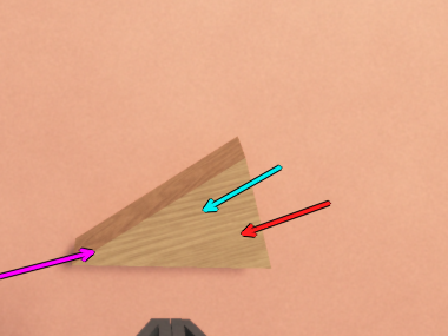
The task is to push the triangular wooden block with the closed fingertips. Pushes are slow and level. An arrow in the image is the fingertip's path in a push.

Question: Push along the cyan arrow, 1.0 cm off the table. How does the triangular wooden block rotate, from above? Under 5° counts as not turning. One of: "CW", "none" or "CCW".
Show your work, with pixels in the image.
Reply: The push goes from (279, 167) to (205, 209).
In the image, it goes mostly left.
The center of mass is at (192, 219).
The push's line passes through the center of mass.
Pushing left, through the center of mass, slides it with almost no turn.
Answer: none
